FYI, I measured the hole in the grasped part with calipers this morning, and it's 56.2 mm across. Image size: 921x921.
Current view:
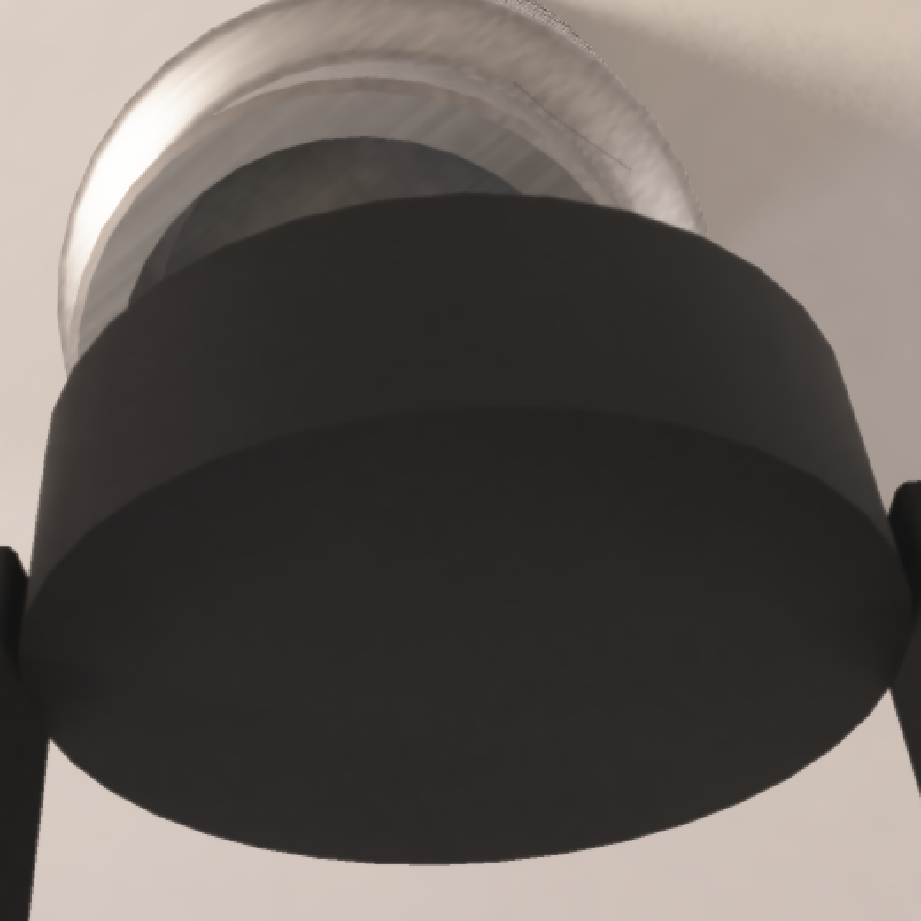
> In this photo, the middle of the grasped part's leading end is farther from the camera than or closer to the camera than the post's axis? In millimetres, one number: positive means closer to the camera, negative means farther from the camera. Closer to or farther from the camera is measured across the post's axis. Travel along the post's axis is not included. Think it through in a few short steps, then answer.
Leading end at [441, 486], post at [361, 387]
Gap along the axis ≈ 20.8 mm
Pushed straight on, it lands at [447, 406]
Its miss has a component of 3.9 px farther from the camera
Scale that way ≈ 10.62 px/mm
Offset = 3.9 / 10.62 = 0.4 mm
Answer: -0.4
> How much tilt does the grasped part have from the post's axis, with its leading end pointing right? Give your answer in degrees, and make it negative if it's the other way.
-10
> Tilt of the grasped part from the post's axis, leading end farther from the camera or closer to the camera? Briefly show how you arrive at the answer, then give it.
Leading end at [441, 486]
10 mm back along its center line: [450, 596]
If it were straight, that would be at [437, 535]
The difference has a component of 66.7 px farther from the camera
At about 12.91 px/mm, that's 66.7 / 12.91 = 5.2 mm
Its rear end leans asin(5.2 / 10) = 31° that way, so its leading end points closer to the camera
Answer: closer
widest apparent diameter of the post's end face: 581 px
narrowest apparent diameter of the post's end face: 554 px
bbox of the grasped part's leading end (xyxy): [46, 191, 847, 683]
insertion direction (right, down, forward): [0.12, -0.30, 0.95]
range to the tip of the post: 13.5 cm
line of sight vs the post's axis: 17 degrees
